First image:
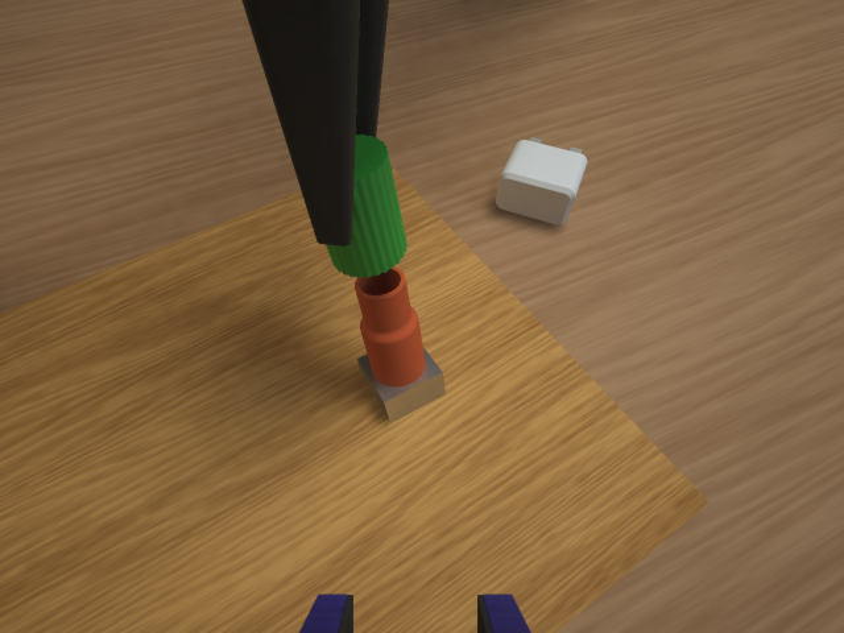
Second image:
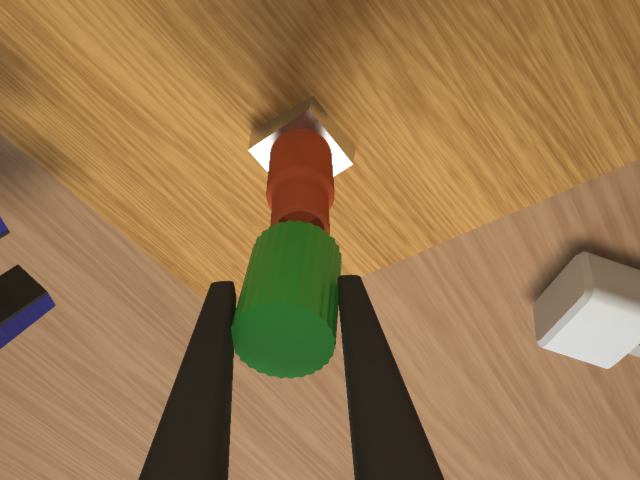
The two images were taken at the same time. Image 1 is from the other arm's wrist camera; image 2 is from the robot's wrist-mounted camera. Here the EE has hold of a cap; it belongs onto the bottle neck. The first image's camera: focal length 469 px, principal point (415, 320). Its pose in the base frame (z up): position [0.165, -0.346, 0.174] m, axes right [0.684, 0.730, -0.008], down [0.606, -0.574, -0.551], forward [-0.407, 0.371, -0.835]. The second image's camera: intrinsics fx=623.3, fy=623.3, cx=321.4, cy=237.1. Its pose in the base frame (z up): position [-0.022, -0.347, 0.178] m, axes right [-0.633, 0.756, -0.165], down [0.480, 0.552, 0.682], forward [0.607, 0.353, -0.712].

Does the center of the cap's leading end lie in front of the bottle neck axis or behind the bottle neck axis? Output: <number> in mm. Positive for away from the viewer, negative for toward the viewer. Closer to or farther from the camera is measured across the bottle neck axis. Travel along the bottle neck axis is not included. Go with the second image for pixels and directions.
-0.8

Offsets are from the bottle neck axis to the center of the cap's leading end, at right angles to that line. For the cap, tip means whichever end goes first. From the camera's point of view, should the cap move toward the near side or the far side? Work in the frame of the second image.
Toward the far side.

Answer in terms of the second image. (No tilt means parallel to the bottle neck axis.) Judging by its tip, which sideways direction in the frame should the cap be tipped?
Left

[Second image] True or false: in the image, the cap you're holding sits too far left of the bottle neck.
True

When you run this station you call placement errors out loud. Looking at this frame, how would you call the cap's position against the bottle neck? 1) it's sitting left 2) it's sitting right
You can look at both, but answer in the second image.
1
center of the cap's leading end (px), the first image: (369, 250)
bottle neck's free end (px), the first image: (379, 281)
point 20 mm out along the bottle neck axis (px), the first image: (368, 229)
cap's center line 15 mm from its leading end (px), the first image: (357, 210)
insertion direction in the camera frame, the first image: [0.12, 0.70, 0.70]
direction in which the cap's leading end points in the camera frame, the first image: [0.15, 0.63, 0.76]
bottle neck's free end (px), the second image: (300, 231)
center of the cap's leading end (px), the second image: (296, 257)
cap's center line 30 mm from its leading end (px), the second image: (283, 338)
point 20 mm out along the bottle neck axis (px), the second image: (299, 276)
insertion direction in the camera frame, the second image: [-0.02, -0.59, 0.81]
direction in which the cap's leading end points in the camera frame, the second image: [0.07, -0.57, 0.82]
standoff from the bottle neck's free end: 13.1 mm
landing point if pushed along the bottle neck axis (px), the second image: (297, 229)
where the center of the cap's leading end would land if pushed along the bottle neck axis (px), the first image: (376, 282)
